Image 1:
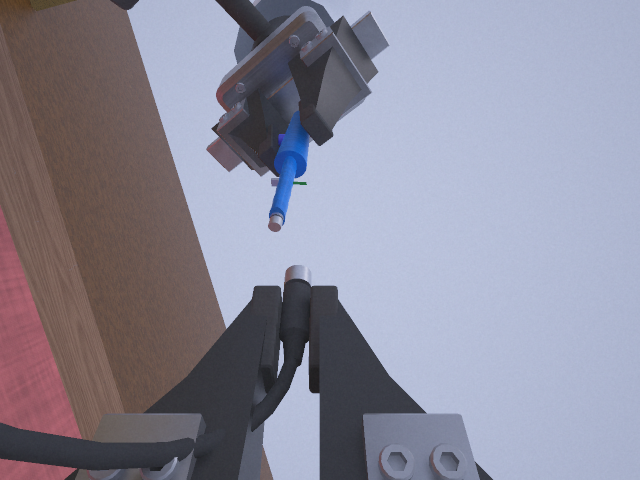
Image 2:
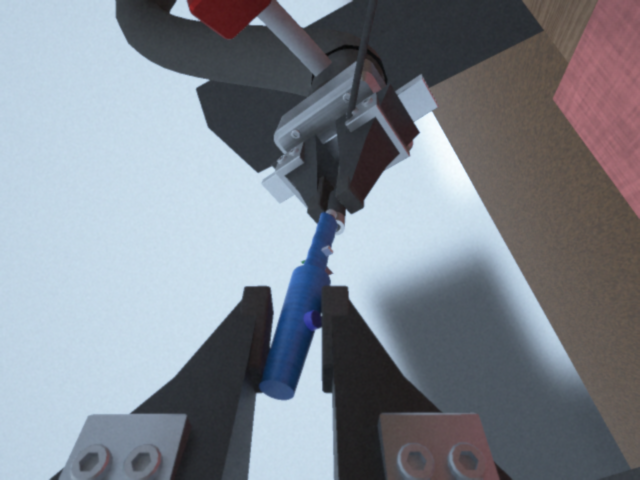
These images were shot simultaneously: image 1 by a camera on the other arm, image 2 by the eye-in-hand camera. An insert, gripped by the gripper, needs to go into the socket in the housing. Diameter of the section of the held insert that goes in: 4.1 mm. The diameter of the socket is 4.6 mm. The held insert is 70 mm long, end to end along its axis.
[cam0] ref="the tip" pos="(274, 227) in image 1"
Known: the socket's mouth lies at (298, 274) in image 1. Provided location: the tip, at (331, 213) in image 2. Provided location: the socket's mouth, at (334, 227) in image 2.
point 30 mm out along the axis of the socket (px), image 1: (301, 215)
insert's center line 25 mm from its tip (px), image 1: (286, 179)
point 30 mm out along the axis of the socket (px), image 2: (329, 281)
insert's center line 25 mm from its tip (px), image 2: (317, 259)
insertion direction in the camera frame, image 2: [0.09, -0.64, 0.77]
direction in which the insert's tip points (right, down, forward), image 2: [0.20, -0.62, 0.76]
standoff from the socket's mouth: 9 mm
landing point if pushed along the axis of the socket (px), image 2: (333, 200)
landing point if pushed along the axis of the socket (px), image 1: (271, 246)

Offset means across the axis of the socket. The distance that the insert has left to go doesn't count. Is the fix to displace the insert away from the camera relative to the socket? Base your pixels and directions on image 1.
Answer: Yes

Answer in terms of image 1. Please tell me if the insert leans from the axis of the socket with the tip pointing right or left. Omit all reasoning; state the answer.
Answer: left

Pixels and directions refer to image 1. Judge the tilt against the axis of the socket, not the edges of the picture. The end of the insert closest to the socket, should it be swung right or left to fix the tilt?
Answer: It should be swung right.

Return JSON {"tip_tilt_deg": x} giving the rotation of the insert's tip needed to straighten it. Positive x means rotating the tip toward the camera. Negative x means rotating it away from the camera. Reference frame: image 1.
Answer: {"tip_tilt_deg": 4.4}

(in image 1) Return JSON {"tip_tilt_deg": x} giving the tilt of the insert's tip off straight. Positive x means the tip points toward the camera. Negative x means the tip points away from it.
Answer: {"tip_tilt_deg": -4.4}
